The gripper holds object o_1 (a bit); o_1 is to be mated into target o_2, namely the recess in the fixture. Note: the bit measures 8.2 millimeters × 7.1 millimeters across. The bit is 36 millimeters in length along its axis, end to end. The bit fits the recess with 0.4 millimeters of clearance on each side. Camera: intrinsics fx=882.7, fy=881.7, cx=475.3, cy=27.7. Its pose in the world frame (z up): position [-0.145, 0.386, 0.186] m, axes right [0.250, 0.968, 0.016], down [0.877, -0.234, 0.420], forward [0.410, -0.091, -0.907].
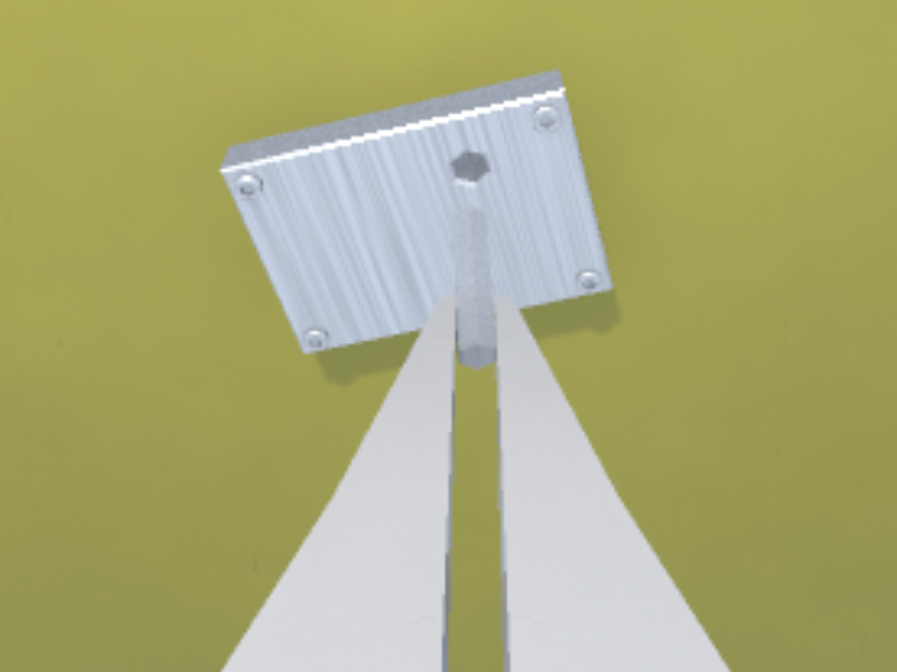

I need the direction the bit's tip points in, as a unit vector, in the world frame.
[-0.12, 0.00, -0.99]
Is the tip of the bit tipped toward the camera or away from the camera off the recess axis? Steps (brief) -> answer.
If it were straight, the bit would be seen about 37° from end-on
It's seen about 44° from end-on
Its back end leans 44 - 37 = 7° away from the camera, so its tip points toward the camera
Answer: toward
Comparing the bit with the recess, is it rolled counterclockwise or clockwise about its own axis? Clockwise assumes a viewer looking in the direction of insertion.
clockwise
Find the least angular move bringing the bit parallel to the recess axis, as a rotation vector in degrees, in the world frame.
[0, -7, 0]
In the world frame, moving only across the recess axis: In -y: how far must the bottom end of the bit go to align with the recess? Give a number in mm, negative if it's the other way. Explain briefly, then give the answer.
Move right ≈ 0.4 mm, along [0.24, 0.97, 0.00]
Move away from the camera ≈ -0.6 mm, along [0.97, -0.24, 0.00]
y: 0.4 × 0.97 + -0.6 × -0.24 = 0.5 mm
Answer: -0.5
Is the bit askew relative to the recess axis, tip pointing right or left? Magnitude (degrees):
left, 2°
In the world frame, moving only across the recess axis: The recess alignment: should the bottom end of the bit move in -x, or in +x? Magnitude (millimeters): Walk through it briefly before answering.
Move right ≈ 0.4 mm, along [0.24, 0.97, 0.00]
Move away from the camera ≈ -0.6 mm, along [0.97, -0.24, 0.00]
x: 0.4 × 0.24 + -0.6 × 0.97 = -0.5 mm
Answer: -x, 0.5 mm
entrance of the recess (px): (470, 169)
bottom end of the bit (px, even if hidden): (469, 218)
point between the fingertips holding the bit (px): (475, 305)
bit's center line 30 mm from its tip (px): (475, 330)
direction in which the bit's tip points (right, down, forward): [-0.05, -0.52, 0.85]
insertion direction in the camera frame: [-0.02, -0.42, 0.91]
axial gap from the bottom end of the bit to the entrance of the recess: 18.0 mm
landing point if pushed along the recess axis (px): (468, 171)
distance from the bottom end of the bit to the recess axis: 0.8 mm
